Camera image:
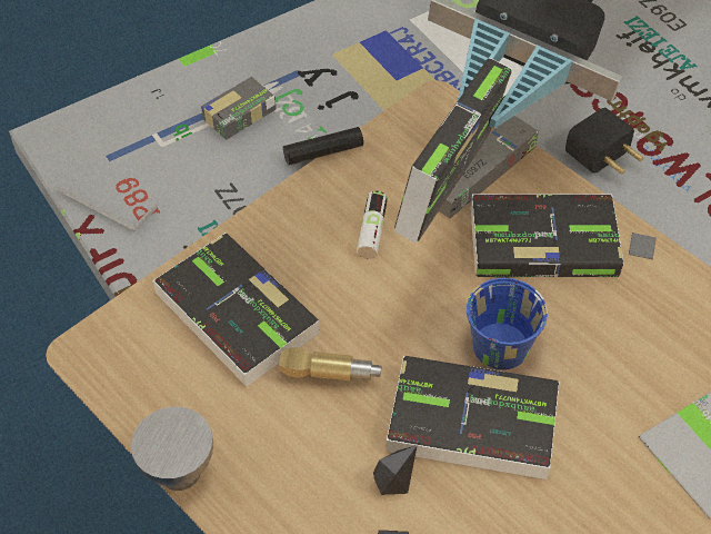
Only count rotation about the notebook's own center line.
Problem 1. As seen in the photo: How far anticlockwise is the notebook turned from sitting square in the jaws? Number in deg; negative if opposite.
-4
